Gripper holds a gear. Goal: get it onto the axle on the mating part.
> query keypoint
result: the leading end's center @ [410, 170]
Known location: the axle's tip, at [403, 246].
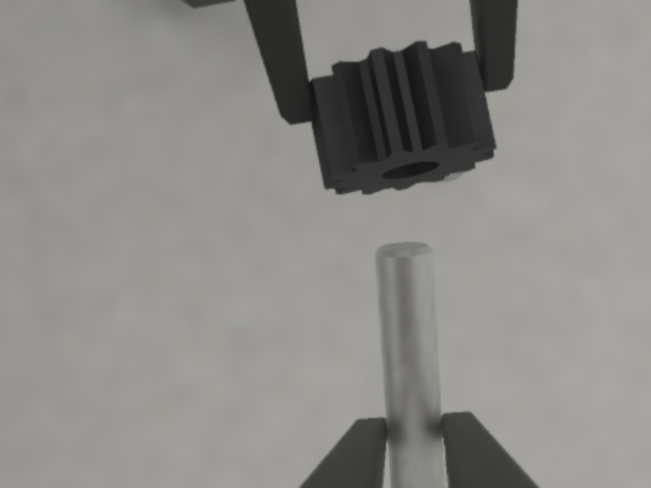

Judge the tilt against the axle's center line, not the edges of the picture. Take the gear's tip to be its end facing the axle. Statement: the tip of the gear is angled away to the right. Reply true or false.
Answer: true
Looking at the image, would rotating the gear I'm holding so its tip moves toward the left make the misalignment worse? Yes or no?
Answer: No
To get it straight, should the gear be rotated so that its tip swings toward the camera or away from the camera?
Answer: Away from the camera
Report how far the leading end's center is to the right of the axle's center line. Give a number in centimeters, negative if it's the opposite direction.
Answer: 0.2
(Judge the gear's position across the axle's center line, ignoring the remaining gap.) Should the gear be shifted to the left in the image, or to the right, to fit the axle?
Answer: It should be shifted to the left.
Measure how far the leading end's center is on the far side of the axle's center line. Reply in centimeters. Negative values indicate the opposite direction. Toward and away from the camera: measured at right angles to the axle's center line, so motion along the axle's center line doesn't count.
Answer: 0.8
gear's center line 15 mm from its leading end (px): [393, 88]
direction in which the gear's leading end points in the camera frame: [0.20, 0.98, -0.05]
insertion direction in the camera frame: [0.06, 0.96, 0.27]
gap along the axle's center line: 1.2 cm
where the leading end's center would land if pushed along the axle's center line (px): [414, 237]
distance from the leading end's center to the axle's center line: 0.8 cm
